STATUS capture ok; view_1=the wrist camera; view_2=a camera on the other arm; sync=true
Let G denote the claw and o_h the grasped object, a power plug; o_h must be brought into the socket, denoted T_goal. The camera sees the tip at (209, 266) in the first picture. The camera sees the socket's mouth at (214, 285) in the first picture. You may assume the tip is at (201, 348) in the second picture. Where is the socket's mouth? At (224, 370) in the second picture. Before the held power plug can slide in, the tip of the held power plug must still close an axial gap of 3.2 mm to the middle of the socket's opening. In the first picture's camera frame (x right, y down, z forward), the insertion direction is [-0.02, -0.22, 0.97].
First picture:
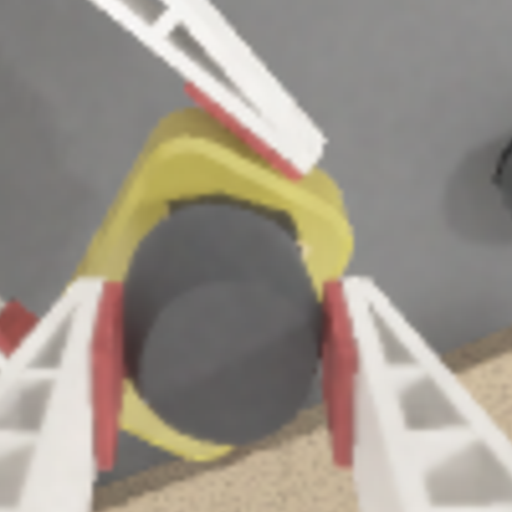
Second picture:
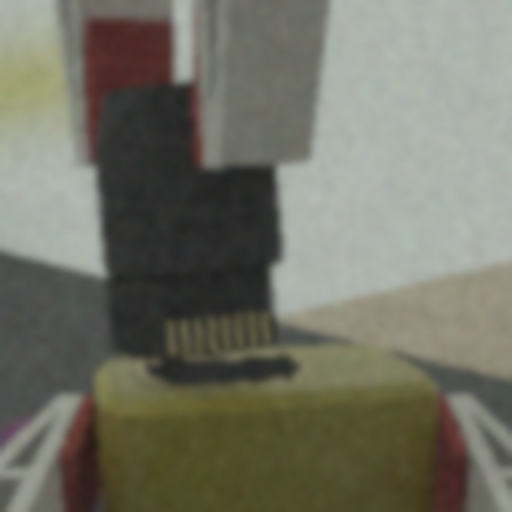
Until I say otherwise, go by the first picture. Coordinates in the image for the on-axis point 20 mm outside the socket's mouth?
(212, 353)
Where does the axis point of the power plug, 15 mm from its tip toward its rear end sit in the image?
(218, 312)
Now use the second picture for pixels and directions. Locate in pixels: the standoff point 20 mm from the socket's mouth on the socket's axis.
(219, 196)
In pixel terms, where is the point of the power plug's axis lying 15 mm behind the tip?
(189, 214)
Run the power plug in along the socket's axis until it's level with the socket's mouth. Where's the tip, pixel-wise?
(202, 375)
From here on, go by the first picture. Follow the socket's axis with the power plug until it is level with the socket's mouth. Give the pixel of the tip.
(209, 256)
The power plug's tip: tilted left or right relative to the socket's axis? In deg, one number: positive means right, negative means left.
-4
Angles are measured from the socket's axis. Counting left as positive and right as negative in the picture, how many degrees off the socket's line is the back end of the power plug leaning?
-4°
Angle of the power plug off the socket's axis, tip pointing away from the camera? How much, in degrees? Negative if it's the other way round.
1
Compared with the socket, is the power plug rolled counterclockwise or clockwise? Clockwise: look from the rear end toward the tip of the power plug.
counterclockwise
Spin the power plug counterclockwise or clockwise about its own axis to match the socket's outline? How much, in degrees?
11 degrees clockwise
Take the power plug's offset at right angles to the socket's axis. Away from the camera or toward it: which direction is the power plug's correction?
Away from the camera.
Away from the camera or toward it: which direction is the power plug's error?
Toward the camera.
